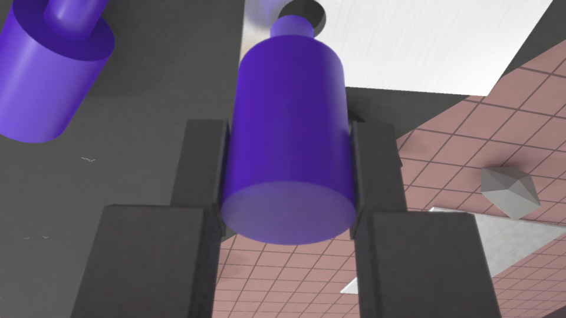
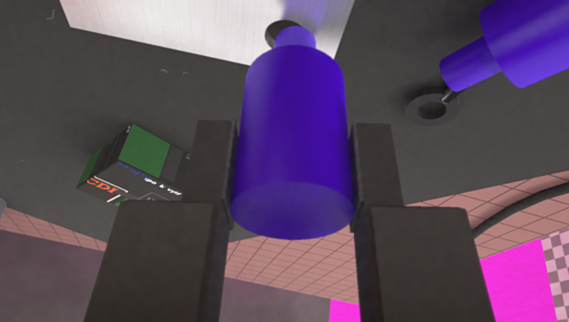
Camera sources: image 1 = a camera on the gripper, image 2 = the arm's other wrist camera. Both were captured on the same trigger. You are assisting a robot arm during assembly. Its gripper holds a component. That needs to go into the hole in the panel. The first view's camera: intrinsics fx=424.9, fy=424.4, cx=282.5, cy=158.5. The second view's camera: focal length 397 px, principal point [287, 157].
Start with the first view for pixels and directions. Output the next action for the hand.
Swing the component's back end 7° right and 3° towards the camera, pivoting on its tip. Shift the component 3.3 mm right and 0.9 mm towards the camera. Then guide it straight in.
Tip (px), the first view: [291, 32]
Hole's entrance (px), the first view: [302, 21]
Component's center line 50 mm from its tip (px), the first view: [288, 191]
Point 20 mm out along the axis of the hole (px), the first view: [311, 66]
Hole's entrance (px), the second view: [286, 38]
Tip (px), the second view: [295, 42]
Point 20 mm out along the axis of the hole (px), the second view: [276, 88]
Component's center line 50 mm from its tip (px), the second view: [292, 190]
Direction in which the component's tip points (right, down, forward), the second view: [0.03, -0.81, 0.58]
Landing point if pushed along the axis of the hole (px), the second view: [296, 35]
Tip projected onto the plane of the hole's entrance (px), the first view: [290, 26]
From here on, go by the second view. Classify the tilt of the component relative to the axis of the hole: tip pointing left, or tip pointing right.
Left
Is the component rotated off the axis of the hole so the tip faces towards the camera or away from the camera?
Away
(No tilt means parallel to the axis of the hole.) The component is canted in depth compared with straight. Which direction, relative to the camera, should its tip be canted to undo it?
Toward the camera
